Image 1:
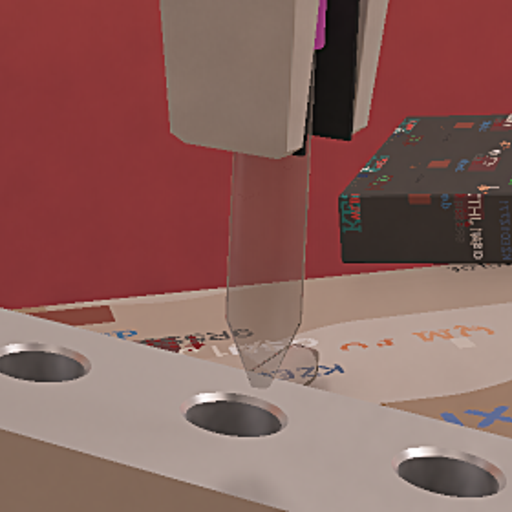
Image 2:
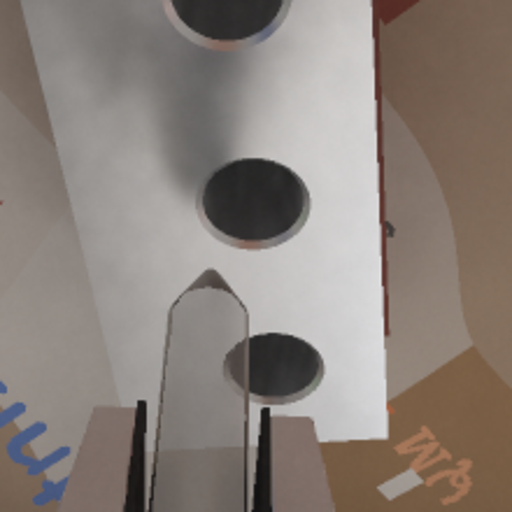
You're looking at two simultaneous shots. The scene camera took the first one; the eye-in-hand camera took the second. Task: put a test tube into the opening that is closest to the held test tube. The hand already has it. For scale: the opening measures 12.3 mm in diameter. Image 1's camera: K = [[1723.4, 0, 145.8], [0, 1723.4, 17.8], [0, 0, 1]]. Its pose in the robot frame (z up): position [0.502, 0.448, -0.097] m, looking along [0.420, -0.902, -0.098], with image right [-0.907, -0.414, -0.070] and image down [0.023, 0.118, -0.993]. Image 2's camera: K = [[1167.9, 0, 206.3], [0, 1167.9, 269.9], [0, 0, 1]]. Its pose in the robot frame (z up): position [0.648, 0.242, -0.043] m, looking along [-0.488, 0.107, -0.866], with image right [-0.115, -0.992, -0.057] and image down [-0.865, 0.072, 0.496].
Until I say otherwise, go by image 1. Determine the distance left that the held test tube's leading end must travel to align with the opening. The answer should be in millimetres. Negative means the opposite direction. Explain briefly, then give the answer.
Tip at (260, 385), opening at (234, 414)
Gap along the axis ≈ 7.0 mm
Pushed straight in, it lands at (254, 438)
Its miss has a component of 22.8 px right
Scale that way ≈ 7.98 px/mm
Offset = 22.8 / 7.98 = 2.9 mm
Final answer: 2.9
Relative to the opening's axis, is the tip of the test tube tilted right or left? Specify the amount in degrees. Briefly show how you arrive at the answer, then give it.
Tip at (260, 385)
20 mm back along its center line: (268, 227)
If it were straight, that would be at (277, 229)
The difference has a component of 10.0 px left
At about 8.28 px/mm, that's 10.0 / 8.28 = 1.2 mm
Its rear end leans asin(1.2 / 20) = 3° that way, so its tip points right
Final answer: Right, 3°
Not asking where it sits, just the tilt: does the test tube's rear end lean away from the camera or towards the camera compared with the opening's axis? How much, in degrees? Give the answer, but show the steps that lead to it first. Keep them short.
Tip at (260, 385)
20 mm back along its center line: (268, 227)
If it were straight, that would be at (277, 229)
The difference has a component of 1.4 px away from the camera
At about 2.34 px/mm, that's 1.4 / 2.34 = 0.6 mm
Its rear end leans asin(0.6 / 20) = 2° that way, so its tip points towards the camera
Final answer: Away, 2°
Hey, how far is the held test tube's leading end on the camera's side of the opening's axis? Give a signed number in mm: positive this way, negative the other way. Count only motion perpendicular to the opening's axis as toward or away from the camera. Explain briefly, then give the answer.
Image 1: tip at (260, 385), opening at (234, 414)
Image 2: tip at (210, 276), opening at (253, 205)
Let g be the gap along the axis, d the offset away from image 1's camera, and s the offset to the right in image 1
s ≈ 2.9 mm
In image 1 it looks 3.8 mm out along the axis: 0.92 g + 0.38 d = 3.8
In image 2 it looks -5.0 mm across the axis (right is positive): 0.91 d + 0.42 s = -5.0
Solving: g = 7.0 mm, d = -6.8 mm
Final answer: 6.8
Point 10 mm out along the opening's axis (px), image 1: (242, 339)
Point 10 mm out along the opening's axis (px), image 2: (252, 258)
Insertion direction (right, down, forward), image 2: [0.04, -0.64, 0.76]
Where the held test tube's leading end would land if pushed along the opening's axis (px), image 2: (212, 240)
